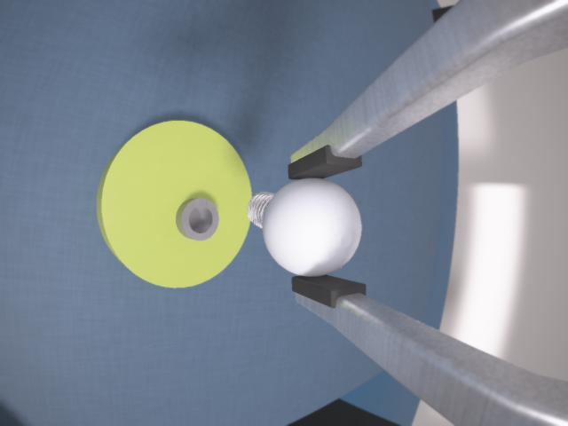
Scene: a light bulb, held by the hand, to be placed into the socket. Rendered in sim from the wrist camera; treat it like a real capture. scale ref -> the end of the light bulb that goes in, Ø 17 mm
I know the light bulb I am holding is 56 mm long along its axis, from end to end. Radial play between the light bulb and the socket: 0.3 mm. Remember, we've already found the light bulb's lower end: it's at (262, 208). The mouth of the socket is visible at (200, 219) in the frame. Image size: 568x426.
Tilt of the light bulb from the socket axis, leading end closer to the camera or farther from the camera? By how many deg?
10° farther
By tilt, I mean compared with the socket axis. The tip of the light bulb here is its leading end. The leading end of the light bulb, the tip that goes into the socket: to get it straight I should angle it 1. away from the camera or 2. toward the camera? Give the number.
2
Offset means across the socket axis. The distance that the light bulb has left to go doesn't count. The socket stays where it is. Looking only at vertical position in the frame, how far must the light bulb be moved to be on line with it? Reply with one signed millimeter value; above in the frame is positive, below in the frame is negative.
-8.9 mm
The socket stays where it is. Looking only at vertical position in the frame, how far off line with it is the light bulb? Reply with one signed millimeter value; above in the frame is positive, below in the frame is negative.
+8.9 mm
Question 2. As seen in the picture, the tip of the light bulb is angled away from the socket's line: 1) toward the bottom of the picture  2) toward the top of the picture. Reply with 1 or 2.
2
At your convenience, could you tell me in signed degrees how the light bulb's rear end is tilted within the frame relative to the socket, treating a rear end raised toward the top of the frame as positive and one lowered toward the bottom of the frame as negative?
-9°
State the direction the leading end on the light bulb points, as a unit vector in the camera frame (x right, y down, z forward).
[-0.55, -0.21, 0.81]
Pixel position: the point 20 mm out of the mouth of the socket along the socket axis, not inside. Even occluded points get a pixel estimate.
(216, 221)
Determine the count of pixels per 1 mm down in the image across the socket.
1.6
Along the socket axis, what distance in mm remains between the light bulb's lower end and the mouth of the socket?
62.0 mm
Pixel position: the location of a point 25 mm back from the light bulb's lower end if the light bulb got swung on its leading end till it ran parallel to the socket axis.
(300, 210)
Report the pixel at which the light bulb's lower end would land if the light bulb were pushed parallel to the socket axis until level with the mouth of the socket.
(201, 205)
